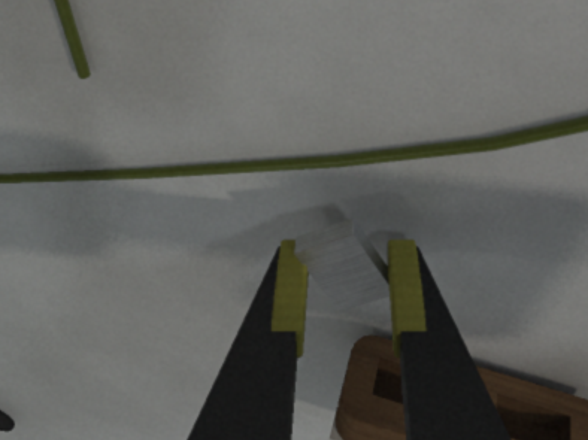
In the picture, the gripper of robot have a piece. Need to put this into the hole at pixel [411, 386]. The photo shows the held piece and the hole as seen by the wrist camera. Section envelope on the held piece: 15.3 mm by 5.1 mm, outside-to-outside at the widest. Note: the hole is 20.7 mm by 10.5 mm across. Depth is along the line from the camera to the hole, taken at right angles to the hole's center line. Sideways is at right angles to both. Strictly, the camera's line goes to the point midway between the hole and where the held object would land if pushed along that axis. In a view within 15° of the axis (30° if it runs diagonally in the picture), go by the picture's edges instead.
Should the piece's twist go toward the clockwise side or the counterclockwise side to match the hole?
clockwise
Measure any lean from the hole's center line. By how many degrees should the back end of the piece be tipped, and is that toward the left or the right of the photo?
34°, toward the right.
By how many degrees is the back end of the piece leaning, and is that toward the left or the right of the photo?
34°, toward the left.
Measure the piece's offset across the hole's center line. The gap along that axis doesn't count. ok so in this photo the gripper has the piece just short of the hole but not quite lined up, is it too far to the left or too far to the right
too far to the left
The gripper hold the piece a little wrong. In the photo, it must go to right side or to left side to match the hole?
Right side
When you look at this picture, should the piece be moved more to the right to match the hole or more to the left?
right
